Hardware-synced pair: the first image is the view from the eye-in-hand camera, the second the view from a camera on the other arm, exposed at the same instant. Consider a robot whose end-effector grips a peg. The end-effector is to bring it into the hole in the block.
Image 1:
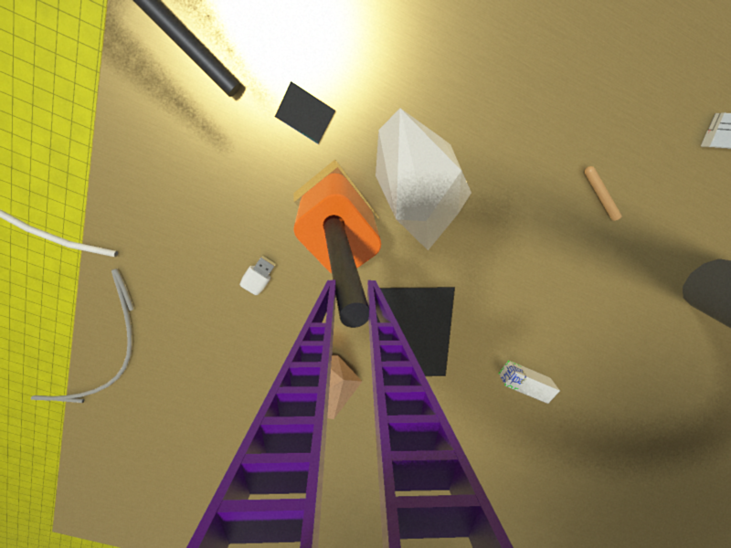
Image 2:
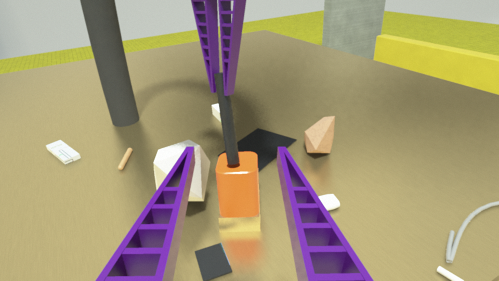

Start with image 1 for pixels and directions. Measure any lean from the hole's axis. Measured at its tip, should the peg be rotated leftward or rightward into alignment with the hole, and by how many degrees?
Rightward, 5°
